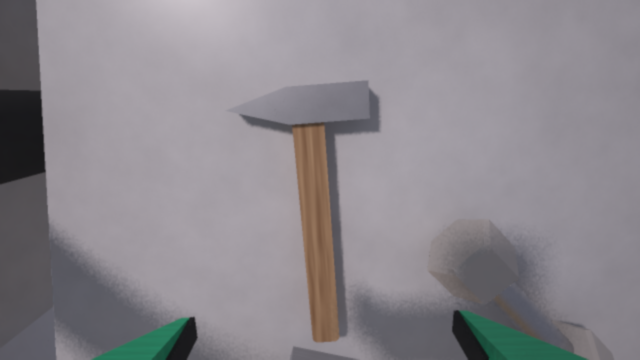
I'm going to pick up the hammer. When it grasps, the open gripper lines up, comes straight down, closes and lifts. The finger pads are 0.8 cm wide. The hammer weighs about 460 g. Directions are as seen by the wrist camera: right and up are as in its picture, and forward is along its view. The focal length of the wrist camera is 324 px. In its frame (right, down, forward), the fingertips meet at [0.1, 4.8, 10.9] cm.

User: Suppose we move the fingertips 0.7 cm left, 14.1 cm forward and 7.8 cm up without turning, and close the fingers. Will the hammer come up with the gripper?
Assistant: Yes
